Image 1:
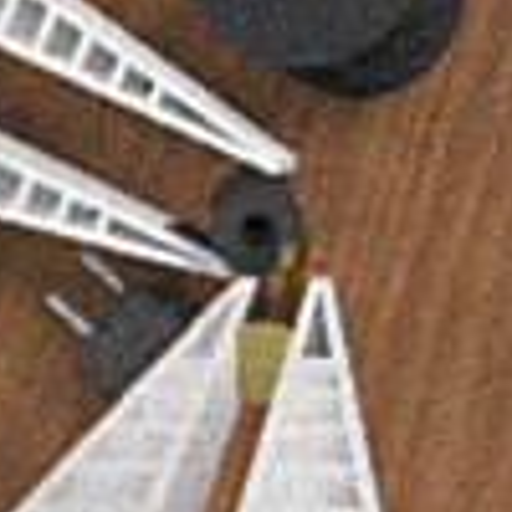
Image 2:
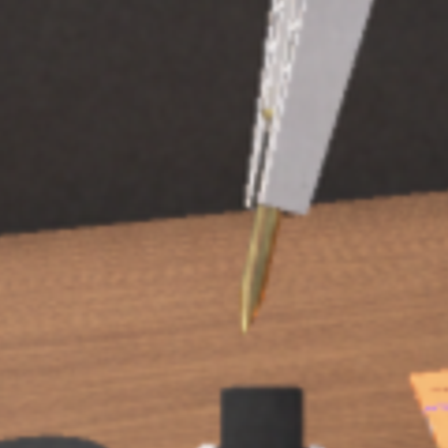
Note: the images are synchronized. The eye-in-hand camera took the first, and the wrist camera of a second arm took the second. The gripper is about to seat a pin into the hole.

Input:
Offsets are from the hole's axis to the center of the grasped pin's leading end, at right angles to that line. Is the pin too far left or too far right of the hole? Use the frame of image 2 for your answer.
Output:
left

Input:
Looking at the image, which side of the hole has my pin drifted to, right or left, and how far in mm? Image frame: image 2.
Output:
Left, 4.0 mm

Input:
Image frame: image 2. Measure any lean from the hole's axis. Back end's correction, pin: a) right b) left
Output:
b

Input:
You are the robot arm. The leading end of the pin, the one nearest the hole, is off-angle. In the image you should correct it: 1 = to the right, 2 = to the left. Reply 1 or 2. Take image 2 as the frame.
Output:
1

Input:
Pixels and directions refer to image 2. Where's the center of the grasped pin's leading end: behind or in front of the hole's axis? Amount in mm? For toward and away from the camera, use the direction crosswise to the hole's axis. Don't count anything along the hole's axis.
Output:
7.0 mm behind

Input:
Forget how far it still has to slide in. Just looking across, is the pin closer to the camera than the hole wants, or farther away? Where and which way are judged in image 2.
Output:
farther away

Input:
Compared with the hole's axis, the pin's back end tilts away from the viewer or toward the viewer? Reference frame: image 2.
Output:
Toward

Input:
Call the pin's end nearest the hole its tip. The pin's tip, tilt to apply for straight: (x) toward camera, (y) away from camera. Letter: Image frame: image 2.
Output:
x
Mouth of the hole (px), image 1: [258, 231]
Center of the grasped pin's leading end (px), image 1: [306, 233]
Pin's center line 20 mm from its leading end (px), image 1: [291, 280]
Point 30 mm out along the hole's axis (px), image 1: [267, 271]
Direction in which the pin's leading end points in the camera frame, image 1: [-0.01, -0.30, 0.95]
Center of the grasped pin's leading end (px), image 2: [243, 335]
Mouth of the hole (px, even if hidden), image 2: [262, 388]
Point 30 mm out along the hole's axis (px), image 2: [261, 246]
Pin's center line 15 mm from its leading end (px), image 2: [257, 267]
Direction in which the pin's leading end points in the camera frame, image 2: [-0.21, 0.98, 0.01]
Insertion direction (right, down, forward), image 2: [0.02, 0.99, -0.12]
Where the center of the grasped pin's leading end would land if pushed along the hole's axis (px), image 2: [243, 391]
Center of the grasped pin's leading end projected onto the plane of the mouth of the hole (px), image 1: [301, 219]
